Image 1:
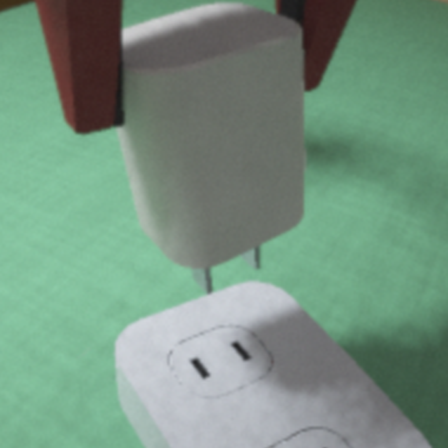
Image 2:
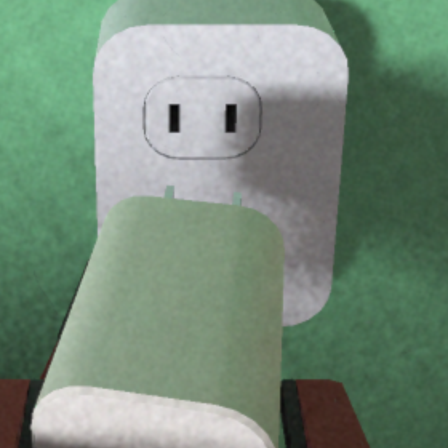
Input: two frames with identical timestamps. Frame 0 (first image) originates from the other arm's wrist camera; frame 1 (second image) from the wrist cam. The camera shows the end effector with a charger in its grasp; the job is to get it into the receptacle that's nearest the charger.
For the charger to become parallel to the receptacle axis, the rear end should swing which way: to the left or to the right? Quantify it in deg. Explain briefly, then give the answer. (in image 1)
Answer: Tip at (227, 274)
50 mm back along its center line: (202, 63)
If it were straight, that would be at (244, 55)
The difference has a component of 41.4 px to the left
At about 5.87 px/mm, that's 41.4 / 5.87 = 7.1 mm
Its rear end leans asin(7.1 / 50) = 8° that way, so its tip points to the right
Answer: 8° right
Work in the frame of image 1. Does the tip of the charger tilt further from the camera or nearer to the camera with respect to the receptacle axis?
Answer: further
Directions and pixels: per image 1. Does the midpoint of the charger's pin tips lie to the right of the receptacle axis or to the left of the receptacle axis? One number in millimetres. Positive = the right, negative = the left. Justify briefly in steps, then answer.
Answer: Tip at (227, 274), receptacle at (220, 359)
Gap along the axis ≈ 29.4 mm
Pushed straight in, it lands at (217, 361)
Its miss has a component of 3.2 px to the left
Scale that way ≈ 3.8 px/mm
Offset = 3.2 / 3.8 = 0.8 mm
Answer: -0.8
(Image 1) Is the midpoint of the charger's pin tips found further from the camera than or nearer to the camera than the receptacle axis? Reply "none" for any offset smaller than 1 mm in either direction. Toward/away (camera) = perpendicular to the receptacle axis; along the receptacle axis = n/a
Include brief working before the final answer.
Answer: Image 1: tip at (227, 274), receptacle at (220, 359)
Image 2: tip at (204, 201), receptacle at (202, 118)
Let g be the gap along the axis, d the offset away from image 1's camera, and s the offset to the right in image 1
s ≈ -0.8 mm
In image 1 it looks 18.9 mm out along the axis: 0.66 g + 0.75 d = 18.9
In image 2 it looks 15.3 mm out along the axis: 0.52 g - 0.63 d + 0.58 s = 15.3
Solving: g = 29.4 mm, d = -0.7 mm
Answer: none
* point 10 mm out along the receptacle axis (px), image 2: (204, 143)
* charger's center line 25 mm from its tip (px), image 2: (185, 297)
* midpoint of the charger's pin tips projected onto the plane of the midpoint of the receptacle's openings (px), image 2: (197, 118)
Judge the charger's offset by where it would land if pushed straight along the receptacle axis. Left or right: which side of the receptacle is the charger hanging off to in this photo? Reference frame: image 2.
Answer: left
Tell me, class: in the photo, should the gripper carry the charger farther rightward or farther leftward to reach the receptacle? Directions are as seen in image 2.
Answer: It should carry it farther rightward.
